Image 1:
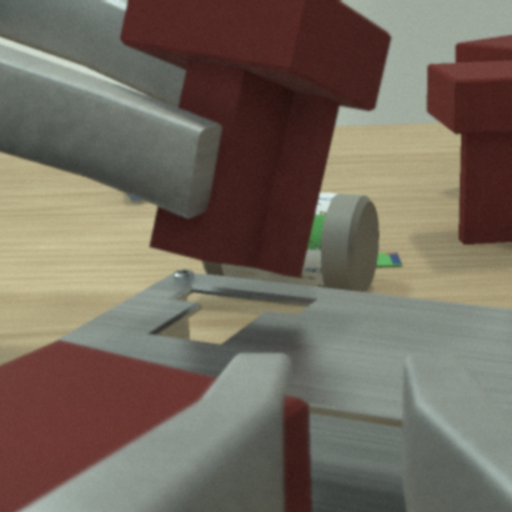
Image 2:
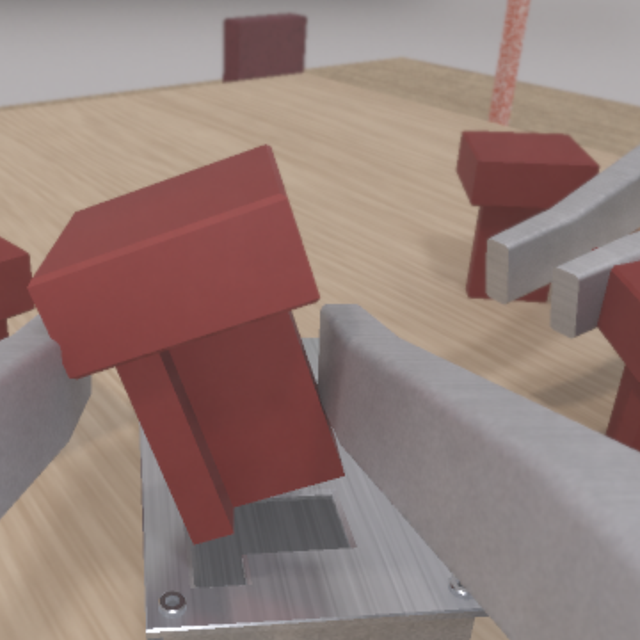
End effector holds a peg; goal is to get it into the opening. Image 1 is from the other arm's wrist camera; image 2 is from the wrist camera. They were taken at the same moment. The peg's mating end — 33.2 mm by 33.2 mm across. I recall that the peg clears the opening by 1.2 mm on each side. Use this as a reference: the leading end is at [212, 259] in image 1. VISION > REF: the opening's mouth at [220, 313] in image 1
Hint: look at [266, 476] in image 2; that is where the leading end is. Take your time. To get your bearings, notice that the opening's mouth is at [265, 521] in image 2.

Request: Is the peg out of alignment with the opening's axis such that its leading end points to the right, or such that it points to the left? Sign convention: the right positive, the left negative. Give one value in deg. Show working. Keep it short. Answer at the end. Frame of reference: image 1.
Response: Leading end at [212, 259]
50 mm back along its center line: [256, 58]
If it were straight, that would be at [200, 52]
The difference has a component of 56.6 px to the right
At about 4.21 px/mm, that's 56.6 / 4.21 = 13.4 mm
Its back end leans asin(13.4 / 50) = 16° that way, so its leading end points to the left
Answer: -16

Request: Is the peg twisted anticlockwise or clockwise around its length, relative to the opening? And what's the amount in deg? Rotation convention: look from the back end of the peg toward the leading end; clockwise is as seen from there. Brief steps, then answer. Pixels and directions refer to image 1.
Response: Across its leading end, its midline runs from [158, 245] to [269, 274]
Matched to the opening, that would run from [155, 245] to [272, 274]
So it's rolled about 5° clockwise
Answer: 5 deg clockwise

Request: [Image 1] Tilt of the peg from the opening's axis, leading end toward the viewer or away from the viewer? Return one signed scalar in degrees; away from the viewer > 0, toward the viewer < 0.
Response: -14

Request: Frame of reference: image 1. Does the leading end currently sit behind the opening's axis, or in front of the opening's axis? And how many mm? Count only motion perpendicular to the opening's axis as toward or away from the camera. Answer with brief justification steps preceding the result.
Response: Image 1: leading end at [212, 259], opening at [220, 313]
Image 2: leading end at [266, 476], opening at [265, 521]
Let g be the gap along the axis, d the offset away from image 1's camera, and s the offset to the right in image 1
s ≈ -1.0 mm
In image 1 it looks 13.6 mm out along the axis: 0.94 g + 0.34 d = 13.6
In image 2 it looks -0.2 mm across the axis (right is positive): -0.77 d - 0.64 s = -0.2
Solving: g = 14.1 mm, d = 1.1 mm
Answer: 1.1 mm behind
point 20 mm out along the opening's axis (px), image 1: [215, 237]
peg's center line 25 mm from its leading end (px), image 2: [229, 380]
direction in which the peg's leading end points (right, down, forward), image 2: [0.34, 0.88, 0.34]
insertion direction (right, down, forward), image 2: [0.00, 0.89, 0.45]
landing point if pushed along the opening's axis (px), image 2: [264, 525]
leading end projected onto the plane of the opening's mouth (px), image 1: [216, 312]
